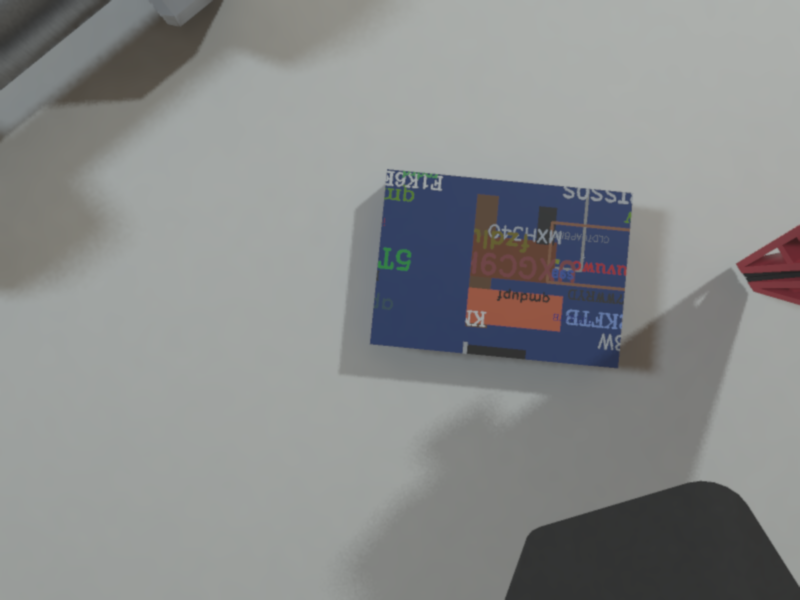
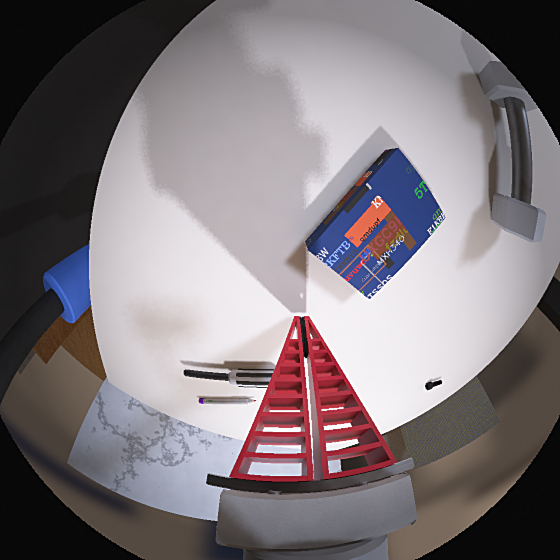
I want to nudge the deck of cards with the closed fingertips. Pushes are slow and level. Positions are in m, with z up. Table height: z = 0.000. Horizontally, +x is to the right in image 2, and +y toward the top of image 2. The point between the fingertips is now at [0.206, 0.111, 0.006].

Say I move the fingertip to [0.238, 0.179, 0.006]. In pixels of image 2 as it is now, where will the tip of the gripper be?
[355, 238]

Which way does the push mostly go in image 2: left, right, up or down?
up

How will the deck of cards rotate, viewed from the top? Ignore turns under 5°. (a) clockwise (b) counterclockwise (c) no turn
a

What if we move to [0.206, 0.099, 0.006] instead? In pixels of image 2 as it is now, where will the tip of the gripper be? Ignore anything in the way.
[300, 329]

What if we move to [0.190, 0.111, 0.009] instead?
[282, 321]

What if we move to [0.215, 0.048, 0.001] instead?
[305, 359]

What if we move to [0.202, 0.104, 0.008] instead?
[296, 326]

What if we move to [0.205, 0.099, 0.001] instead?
[299, 324]
